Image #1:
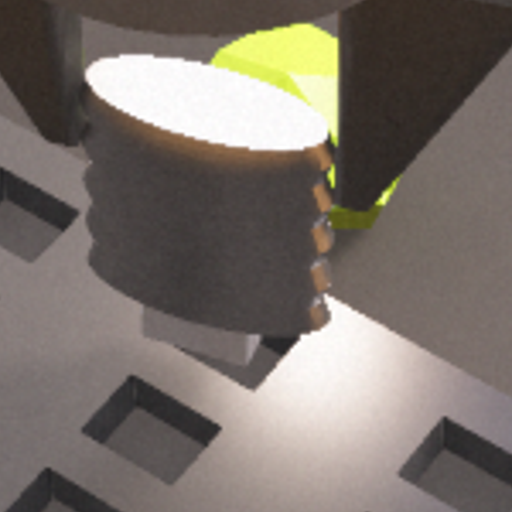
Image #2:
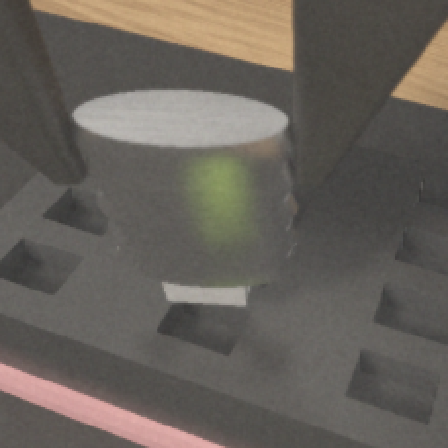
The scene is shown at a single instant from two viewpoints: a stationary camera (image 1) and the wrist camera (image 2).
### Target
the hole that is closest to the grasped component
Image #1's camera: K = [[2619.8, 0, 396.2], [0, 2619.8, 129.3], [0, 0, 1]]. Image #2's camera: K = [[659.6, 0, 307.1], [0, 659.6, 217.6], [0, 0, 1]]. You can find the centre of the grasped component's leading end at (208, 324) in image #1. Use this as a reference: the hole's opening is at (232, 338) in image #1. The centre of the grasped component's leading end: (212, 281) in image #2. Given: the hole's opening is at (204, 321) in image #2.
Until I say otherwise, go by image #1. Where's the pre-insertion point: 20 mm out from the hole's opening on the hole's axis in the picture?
(223, 259)

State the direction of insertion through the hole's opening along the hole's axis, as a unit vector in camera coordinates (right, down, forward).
[0.02, 0.65, 0.76]

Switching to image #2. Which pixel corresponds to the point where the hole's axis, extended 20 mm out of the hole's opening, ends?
(198, 262)

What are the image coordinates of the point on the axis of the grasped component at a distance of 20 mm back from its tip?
(200, 223)

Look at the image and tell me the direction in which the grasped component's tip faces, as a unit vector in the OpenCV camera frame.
[0.00, 0.64, 0.77]

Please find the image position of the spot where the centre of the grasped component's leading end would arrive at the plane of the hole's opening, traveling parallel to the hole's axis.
(214, 306)

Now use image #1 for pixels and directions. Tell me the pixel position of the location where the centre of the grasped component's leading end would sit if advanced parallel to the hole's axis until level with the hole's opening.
(213, 358)

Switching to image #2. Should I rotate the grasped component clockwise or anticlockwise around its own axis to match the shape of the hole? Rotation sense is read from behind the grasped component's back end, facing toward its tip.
Clockwise

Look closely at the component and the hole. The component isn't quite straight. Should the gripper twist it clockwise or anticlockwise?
clockwise

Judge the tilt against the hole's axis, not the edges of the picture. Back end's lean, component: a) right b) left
b

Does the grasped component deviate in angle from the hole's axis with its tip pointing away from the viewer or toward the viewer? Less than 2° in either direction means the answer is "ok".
Away

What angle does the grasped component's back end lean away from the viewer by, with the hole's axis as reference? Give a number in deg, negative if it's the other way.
-4

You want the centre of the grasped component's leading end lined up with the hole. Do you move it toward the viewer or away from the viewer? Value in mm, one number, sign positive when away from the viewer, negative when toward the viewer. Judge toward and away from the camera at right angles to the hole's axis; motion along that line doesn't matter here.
-3.9

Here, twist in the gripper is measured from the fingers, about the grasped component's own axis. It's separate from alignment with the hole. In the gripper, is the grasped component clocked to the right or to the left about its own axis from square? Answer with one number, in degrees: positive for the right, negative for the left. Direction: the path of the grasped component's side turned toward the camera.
-4

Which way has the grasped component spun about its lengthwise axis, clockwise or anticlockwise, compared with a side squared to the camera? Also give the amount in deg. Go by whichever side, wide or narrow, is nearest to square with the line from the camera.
18° clockwise
